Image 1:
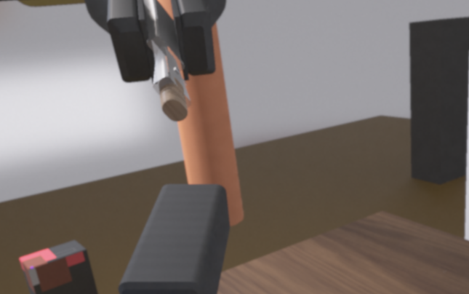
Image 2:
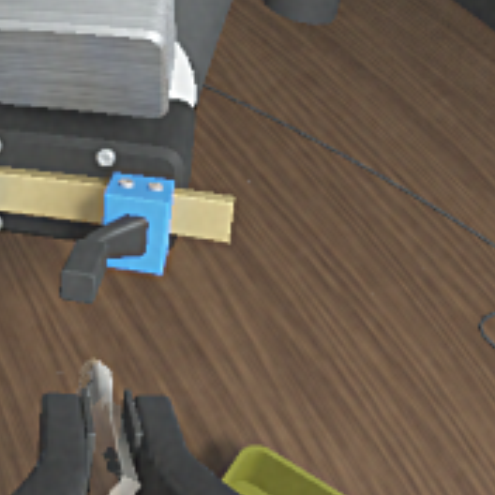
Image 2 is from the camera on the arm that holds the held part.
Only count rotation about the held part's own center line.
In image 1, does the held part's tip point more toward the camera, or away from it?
toward

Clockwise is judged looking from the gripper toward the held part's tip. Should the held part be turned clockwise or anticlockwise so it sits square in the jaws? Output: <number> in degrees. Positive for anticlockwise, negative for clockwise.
29

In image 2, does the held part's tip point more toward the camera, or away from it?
away
